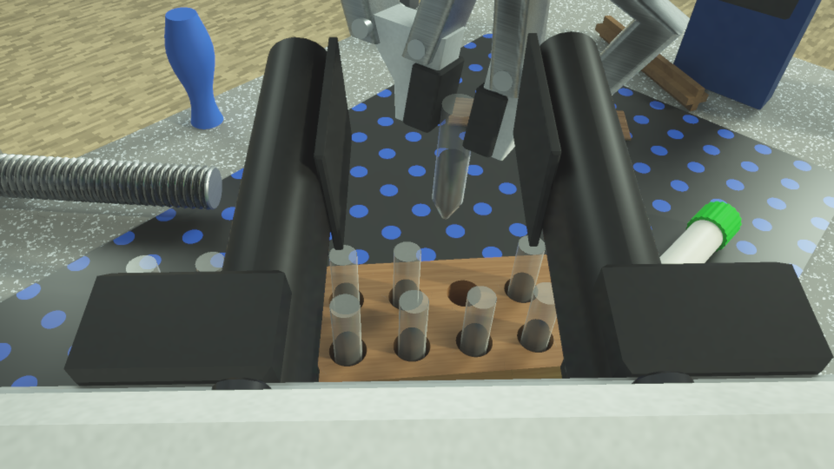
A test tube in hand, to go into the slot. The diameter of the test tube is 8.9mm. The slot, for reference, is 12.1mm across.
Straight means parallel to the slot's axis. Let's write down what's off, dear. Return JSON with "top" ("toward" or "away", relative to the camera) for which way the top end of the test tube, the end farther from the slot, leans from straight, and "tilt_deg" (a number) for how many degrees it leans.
{"top": "toward", "tilt_deg": 5.8}
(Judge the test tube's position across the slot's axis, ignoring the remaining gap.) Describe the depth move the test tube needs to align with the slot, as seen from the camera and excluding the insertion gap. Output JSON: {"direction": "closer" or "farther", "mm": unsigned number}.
{"direction": "farther", "mm": 6}
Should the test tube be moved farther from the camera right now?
Yes
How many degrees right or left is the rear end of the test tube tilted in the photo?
1.7° right.
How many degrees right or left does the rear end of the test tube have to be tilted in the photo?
1.7° left.
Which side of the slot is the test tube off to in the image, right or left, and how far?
Left, 9 mm
